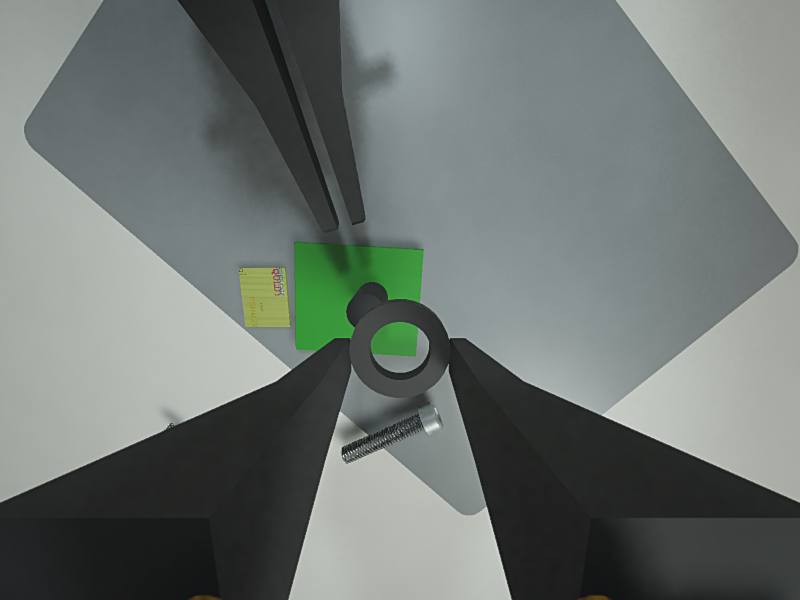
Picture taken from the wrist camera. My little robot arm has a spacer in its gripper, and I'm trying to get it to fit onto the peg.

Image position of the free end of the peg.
[365, 312]
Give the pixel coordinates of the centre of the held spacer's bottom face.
[399, 345]
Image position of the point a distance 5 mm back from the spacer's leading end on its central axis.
[399, 350]
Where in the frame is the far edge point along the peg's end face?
[361, 330]
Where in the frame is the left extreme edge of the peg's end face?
[346, 308]
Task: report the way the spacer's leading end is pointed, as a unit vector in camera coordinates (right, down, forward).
[0.00, -0.20, 0.98]
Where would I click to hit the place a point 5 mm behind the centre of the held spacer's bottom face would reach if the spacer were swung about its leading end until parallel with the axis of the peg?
[399, 350]
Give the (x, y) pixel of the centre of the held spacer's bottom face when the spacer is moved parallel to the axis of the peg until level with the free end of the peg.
[400, 336]
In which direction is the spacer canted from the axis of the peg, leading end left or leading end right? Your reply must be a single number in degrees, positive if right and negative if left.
0
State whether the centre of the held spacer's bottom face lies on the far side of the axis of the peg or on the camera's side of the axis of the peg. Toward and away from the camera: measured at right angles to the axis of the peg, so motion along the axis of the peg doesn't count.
Far side
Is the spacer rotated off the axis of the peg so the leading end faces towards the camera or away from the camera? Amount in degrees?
Away, 1 degree
